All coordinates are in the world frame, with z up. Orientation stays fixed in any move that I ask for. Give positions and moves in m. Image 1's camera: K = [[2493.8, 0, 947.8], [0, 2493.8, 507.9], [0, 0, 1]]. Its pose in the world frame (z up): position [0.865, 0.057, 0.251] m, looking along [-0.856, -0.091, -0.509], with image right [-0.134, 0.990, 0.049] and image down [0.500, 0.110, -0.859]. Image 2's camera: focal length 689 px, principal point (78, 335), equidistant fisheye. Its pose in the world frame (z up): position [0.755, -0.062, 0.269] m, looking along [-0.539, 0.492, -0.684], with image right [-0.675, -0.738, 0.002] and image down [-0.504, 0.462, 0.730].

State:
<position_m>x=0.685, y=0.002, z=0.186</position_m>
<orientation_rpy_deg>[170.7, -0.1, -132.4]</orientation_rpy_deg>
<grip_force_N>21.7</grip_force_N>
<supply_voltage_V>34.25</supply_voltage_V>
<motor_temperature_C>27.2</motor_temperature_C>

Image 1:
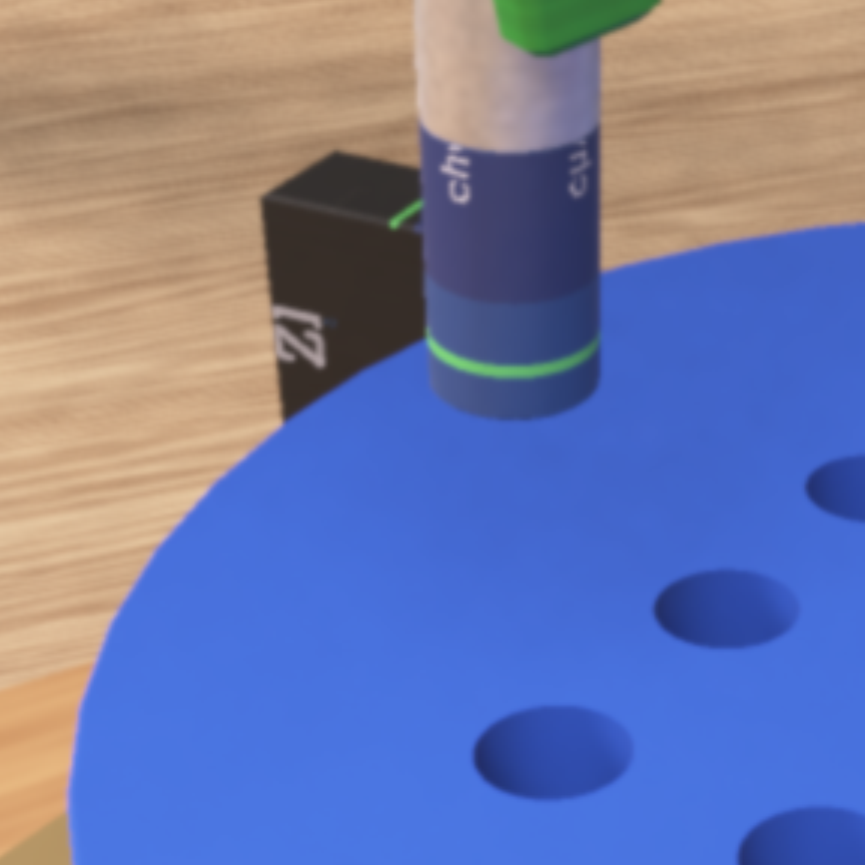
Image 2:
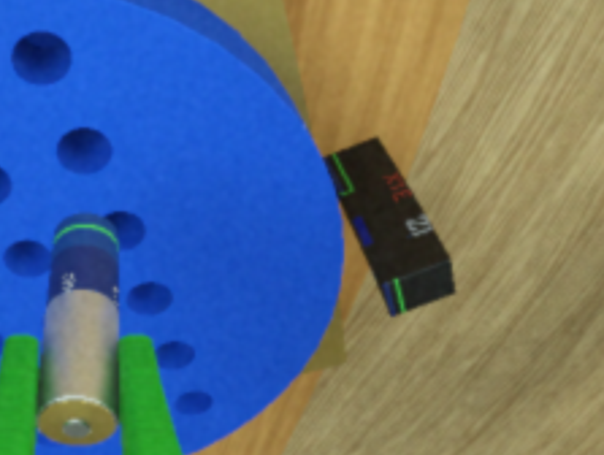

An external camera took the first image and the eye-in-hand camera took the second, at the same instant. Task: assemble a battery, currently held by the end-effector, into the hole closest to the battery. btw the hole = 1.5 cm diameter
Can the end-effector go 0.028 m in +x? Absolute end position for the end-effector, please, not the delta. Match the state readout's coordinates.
x=0.713, y=0.002, z=0.186
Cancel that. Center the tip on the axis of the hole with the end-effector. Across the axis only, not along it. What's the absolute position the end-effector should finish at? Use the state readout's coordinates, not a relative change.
x=0.683, y=0.004, z=0.186
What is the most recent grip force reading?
21.7 N
